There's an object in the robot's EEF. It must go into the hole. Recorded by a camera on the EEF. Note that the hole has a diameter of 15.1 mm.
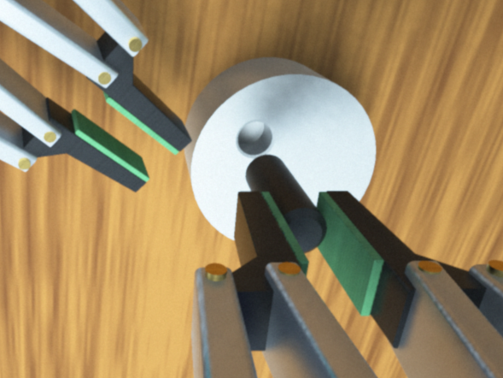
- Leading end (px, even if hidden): (264, 171)
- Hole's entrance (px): (255, 139)
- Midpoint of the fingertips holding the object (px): (290, 214)
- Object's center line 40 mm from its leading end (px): (294, 221)
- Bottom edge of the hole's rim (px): (254, 156)
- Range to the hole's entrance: 21.6 cm
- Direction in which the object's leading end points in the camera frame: [-0.02, -0.45, 0.89]
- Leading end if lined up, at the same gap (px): (275, 169)
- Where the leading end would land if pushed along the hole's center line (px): (245, 141)
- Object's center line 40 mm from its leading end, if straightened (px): (295, 221)
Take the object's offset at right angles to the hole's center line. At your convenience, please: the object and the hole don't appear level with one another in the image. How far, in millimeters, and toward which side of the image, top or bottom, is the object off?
Toward the bottom, 1 mm
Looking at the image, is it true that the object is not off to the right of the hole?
Yes
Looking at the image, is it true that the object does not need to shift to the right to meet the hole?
No
